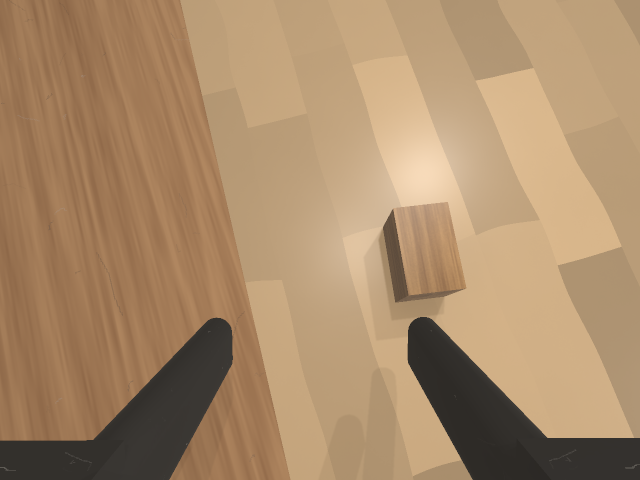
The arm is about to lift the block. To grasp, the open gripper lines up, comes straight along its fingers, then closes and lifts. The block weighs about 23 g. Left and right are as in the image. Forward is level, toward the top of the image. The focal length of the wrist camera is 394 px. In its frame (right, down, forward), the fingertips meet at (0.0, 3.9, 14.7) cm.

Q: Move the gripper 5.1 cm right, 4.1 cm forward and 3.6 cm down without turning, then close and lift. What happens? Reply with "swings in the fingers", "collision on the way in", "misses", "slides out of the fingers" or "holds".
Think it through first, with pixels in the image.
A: Open fingertips: (358, 257) and (491, 256)
Their height above the table: 2.6 cm
Way in: clear.
The fingers overlap it by 1.1 cm from their tips.
Width at the pads: 2.7 cm
Once gripped, the pads press on it about 5° from head-on.
Weight: about 23 g
Center of mass: (420, 254)
The pads can hold that.
Answer: holds

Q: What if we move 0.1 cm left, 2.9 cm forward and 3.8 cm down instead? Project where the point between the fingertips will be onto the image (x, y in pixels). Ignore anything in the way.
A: (317, 282)
